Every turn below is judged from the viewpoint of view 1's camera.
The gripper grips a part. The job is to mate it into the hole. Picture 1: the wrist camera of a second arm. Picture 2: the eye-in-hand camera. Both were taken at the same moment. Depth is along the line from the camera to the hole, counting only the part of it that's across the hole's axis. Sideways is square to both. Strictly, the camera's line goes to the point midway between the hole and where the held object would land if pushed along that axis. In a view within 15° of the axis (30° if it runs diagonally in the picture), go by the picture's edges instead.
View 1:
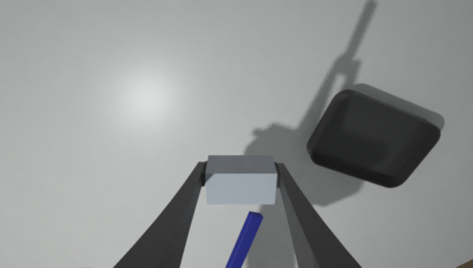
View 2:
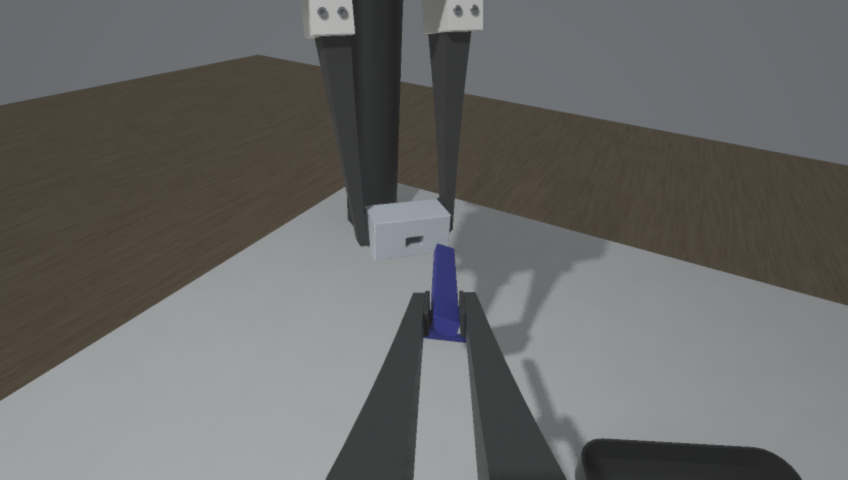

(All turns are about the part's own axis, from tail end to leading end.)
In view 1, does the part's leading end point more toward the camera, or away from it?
Toward
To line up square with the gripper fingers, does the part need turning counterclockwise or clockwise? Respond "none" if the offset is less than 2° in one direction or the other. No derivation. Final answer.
Clockwise
